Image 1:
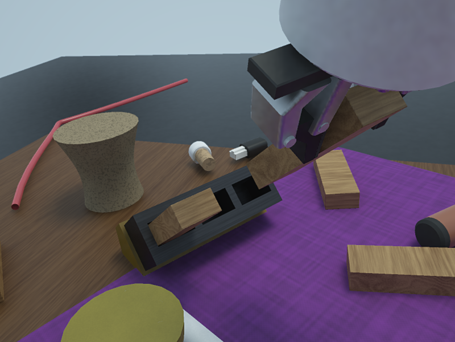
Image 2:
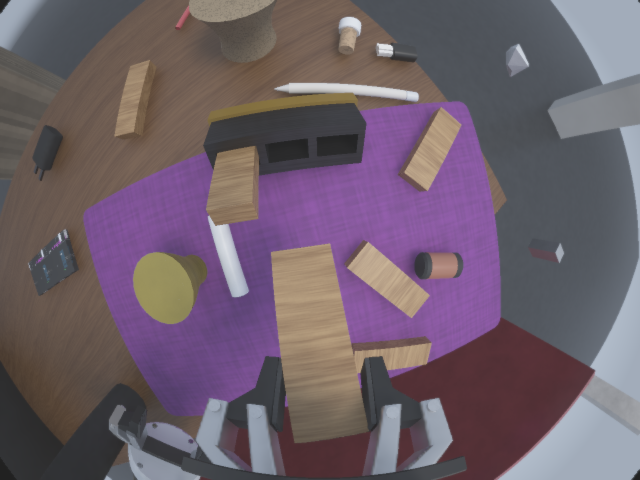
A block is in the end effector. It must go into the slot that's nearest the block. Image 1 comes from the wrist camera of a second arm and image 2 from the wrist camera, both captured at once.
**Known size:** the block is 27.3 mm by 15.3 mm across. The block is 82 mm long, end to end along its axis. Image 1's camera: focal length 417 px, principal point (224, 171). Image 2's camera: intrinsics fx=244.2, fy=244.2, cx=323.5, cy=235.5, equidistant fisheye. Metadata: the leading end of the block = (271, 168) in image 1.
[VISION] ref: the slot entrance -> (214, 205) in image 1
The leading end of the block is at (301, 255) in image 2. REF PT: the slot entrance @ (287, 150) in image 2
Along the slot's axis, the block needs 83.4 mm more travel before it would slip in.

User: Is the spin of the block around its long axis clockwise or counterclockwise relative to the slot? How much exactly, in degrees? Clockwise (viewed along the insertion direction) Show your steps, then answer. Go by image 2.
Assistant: Across its tip, its midline runs from (273, 259) to (329, 251)
Matched to the slot, that would run from (273, 259) to (329, 251)
So it's rolled about 0°
Answer: 0°
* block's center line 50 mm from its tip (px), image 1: (325, 132)
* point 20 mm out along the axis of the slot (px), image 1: (225, 198)
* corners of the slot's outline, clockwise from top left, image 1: (191, 202), (225, 187), (235, 208), (202, 224)
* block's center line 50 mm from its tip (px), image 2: (318, 360)
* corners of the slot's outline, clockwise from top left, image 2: (264, 144), (307, 138), (309, 157), (268, 163)
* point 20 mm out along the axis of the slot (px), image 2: (289, 169)
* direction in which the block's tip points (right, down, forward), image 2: [-0.17, -0.83, 0.54]
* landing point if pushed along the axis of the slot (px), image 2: (288, 150)
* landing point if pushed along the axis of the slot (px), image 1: (215, 205)
